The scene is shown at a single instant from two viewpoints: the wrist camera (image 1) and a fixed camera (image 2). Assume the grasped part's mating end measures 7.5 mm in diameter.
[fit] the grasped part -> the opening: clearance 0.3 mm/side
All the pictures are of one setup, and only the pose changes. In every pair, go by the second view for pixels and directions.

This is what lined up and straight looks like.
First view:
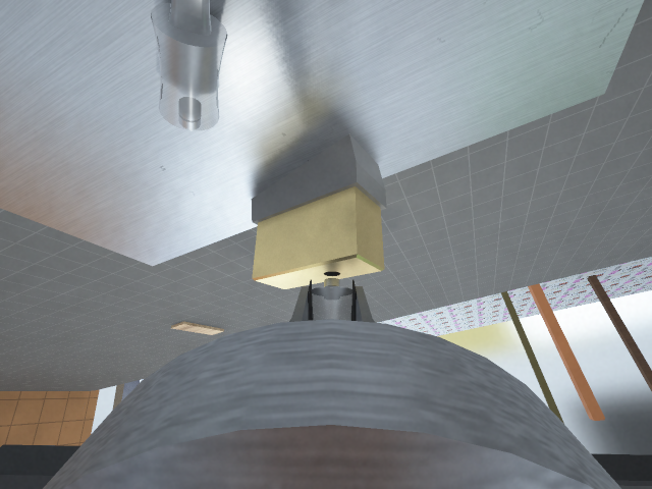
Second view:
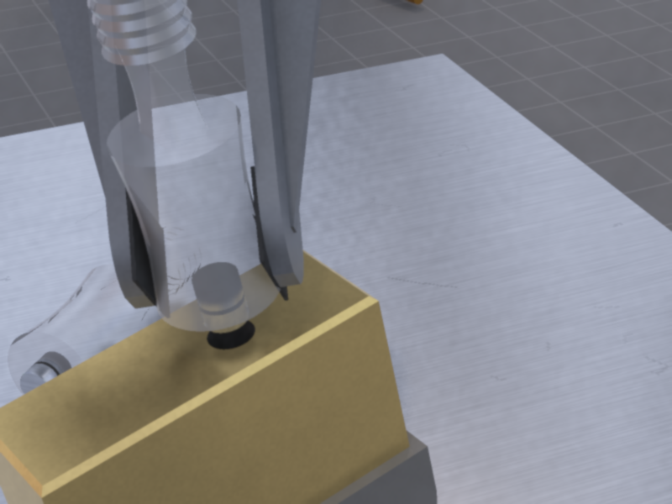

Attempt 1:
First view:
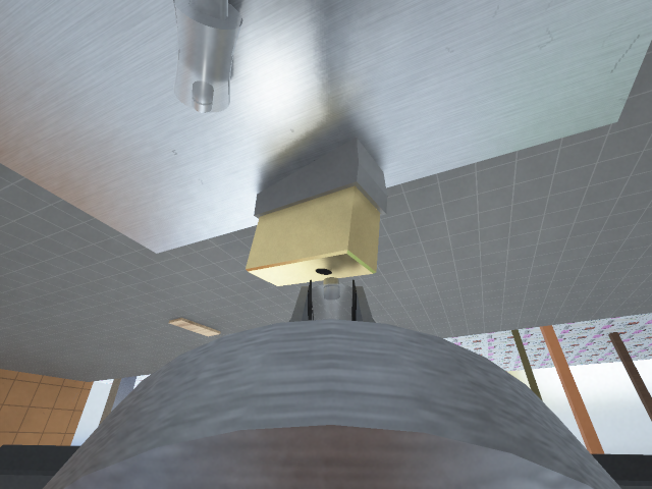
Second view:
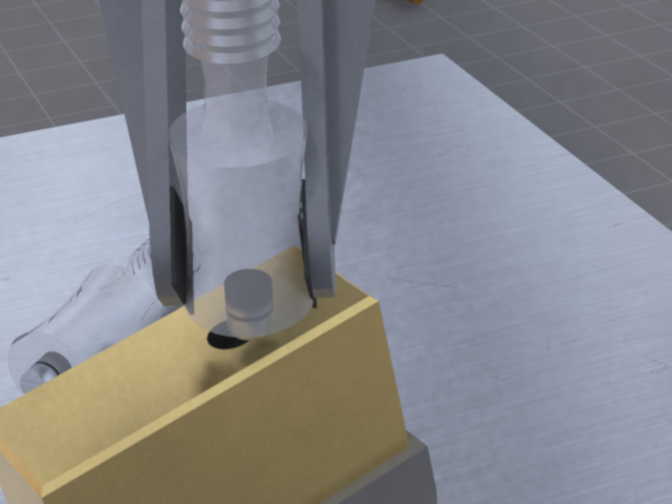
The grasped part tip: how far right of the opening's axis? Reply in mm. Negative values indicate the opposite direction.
3
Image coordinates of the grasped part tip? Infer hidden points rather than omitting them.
(250, 326)
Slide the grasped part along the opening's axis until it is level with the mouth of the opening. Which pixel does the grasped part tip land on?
(254, 339)
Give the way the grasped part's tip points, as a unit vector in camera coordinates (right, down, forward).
[0.02, 0.83, 0.56]

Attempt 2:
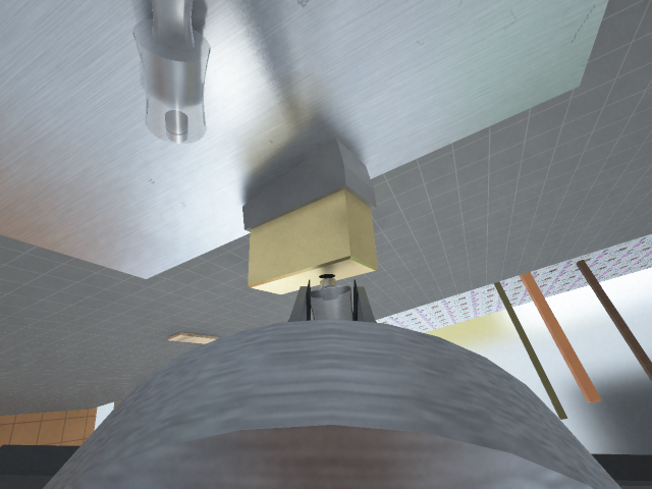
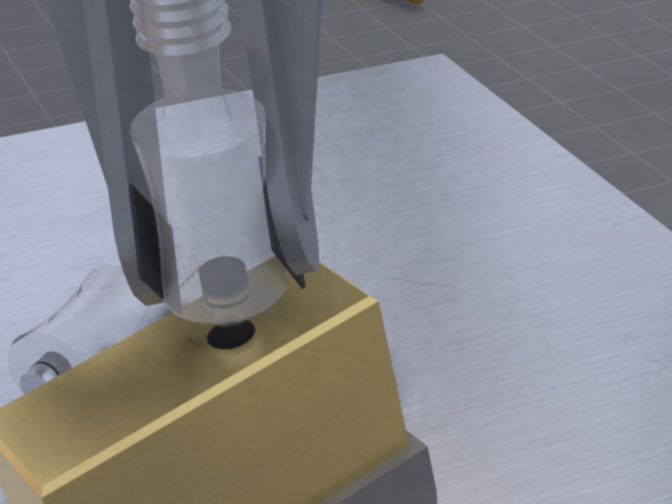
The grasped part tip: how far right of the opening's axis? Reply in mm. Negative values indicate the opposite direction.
1
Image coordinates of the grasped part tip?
(229, 313)
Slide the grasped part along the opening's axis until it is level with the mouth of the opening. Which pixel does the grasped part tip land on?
(232, 325)
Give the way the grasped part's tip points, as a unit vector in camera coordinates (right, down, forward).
[0.09, 0.82, 0.56]

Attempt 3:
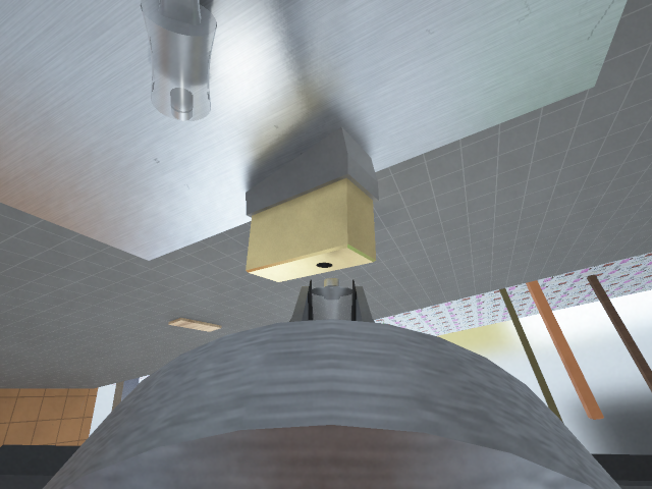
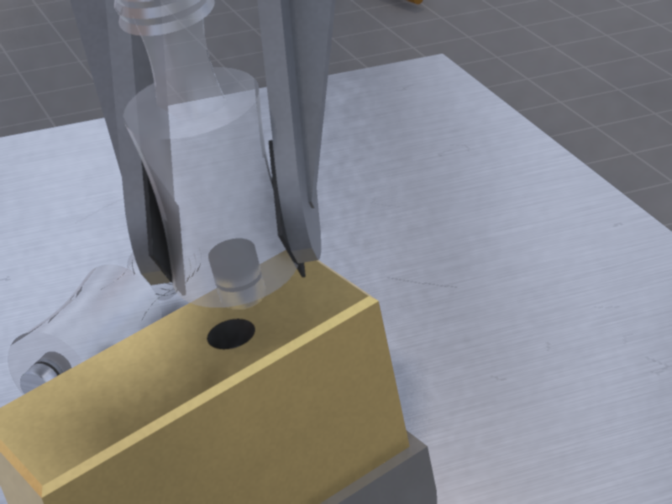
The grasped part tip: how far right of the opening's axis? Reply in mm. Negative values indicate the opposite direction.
4
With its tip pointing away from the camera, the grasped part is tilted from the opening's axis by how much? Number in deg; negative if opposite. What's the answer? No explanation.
0
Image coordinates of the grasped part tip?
(243, 296)
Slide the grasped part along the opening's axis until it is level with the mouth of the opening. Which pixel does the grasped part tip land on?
(253, 331)
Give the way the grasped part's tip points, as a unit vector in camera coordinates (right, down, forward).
[0.18, 0.81, 0.56]
